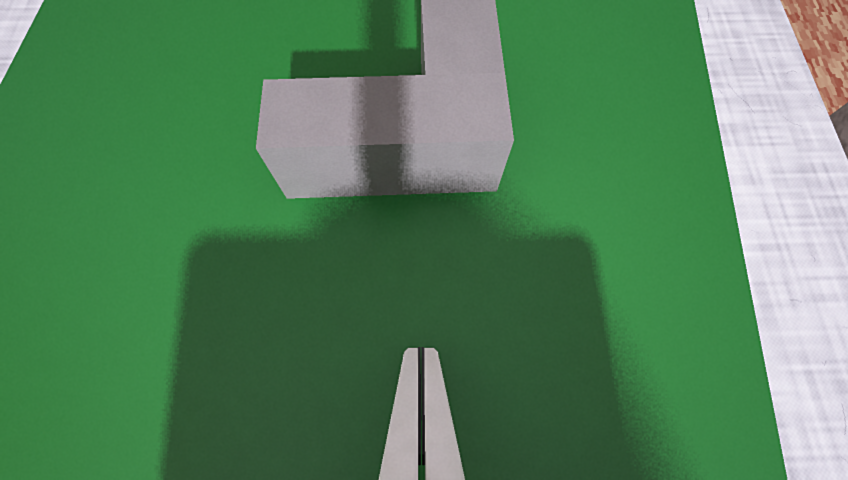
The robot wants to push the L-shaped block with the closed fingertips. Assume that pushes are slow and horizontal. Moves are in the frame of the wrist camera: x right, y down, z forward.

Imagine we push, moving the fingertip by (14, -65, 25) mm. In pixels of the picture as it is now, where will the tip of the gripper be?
(459, 155)

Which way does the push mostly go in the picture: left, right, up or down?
up

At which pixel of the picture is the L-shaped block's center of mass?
(411, 115)

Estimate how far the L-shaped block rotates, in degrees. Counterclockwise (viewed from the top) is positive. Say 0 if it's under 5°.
14

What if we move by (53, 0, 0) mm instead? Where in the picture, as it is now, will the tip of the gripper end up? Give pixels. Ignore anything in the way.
(596, 352)
